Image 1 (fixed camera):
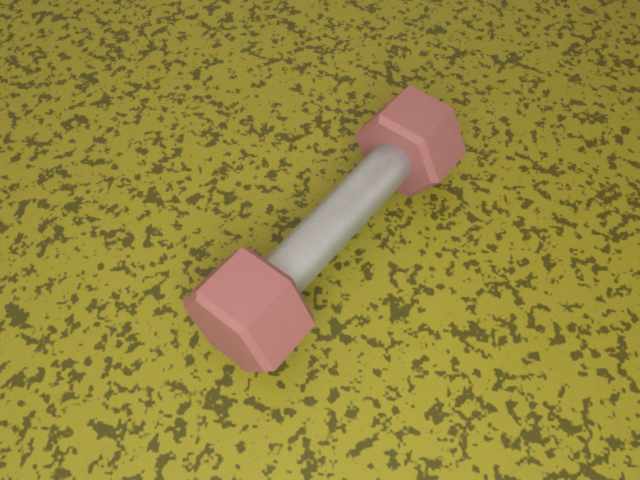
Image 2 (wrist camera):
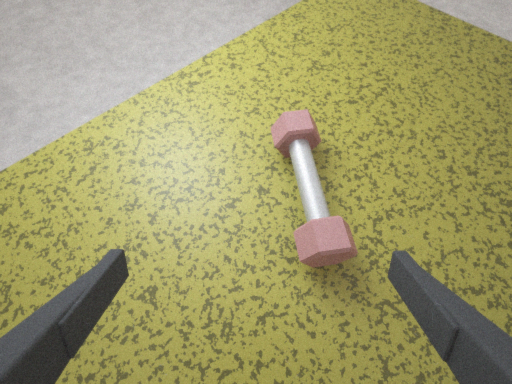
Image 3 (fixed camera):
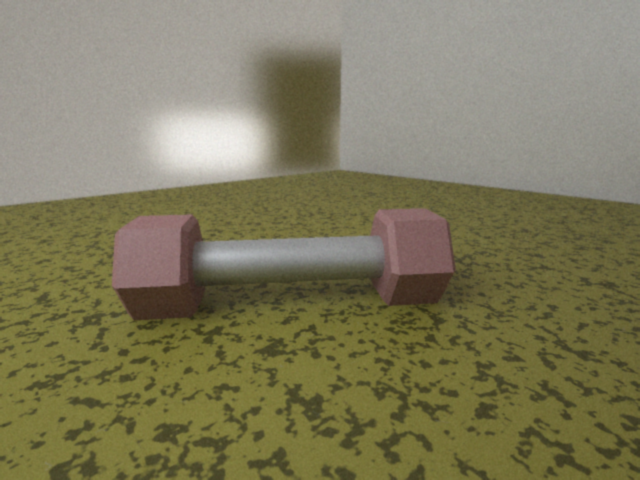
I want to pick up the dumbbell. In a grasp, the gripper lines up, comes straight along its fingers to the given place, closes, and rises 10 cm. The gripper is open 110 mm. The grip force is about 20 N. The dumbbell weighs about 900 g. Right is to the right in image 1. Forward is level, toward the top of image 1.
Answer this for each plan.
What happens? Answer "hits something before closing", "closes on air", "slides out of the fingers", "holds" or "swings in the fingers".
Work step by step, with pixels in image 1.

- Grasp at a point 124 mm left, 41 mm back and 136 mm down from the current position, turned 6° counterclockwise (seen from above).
Open fingertips: [262, 156] and [429, 273]
Their height above the table: 27 mm
Way in: clear.
The fingers overlap it by 20 mm from their tips.
Width at the pads: 23 mm
Once gripped, the pads press on it head-on.
Weight: about 900 g
Center of mass: [337, 219]
The pads can hold that.
Answer: holds
